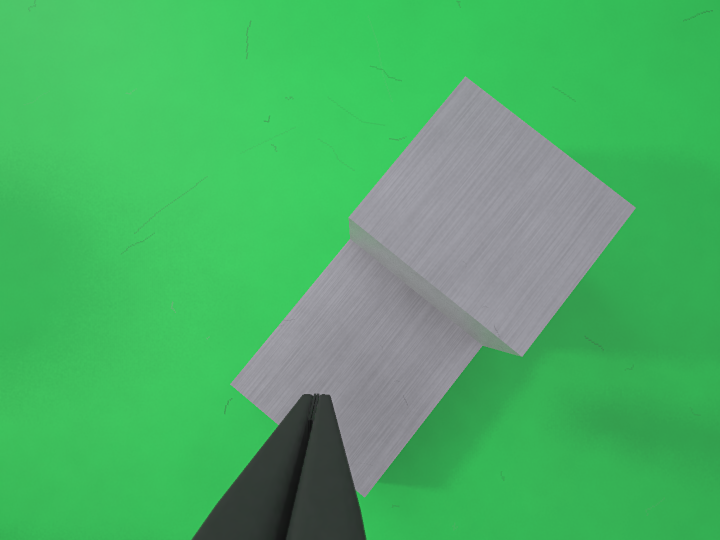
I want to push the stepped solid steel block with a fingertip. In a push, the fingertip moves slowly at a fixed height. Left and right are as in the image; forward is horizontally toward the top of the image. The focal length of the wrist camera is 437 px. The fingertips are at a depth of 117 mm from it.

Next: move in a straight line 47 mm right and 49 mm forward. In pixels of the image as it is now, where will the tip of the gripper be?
[486, 234]

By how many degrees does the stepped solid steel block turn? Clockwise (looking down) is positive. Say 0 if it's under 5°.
0

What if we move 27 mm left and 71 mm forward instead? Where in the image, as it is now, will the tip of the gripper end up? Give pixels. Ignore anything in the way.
[224, 157]

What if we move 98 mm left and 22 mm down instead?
[10, 400]

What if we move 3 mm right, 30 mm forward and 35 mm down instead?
[335, 306]

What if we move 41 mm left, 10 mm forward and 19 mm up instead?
[130, 389]
